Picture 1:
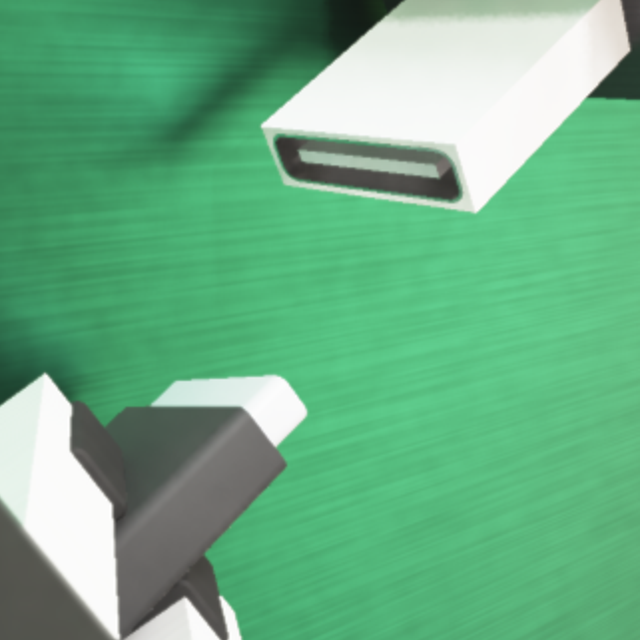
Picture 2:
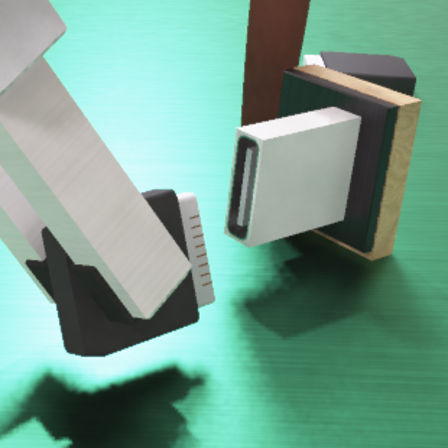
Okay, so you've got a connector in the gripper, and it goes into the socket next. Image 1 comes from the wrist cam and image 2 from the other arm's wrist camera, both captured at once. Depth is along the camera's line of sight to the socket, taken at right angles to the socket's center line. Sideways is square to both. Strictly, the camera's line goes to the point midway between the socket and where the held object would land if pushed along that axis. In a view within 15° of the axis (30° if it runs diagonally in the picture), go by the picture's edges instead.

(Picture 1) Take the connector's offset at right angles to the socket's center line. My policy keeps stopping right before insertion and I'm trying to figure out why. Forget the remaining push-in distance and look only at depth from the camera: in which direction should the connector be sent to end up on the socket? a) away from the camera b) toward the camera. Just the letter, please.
b
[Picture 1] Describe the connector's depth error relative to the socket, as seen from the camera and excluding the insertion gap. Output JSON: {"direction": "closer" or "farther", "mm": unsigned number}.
{"direction": "farther", "mm": 14.5}
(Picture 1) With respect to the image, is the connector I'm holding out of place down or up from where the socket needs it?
down
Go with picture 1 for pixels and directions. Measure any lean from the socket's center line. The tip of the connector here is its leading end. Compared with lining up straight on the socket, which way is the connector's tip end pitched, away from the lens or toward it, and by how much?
Toward the lens, 2°
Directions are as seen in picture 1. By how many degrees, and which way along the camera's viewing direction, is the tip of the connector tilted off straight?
2° toward the camera
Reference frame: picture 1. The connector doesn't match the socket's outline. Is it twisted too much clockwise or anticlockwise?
anticlockwise
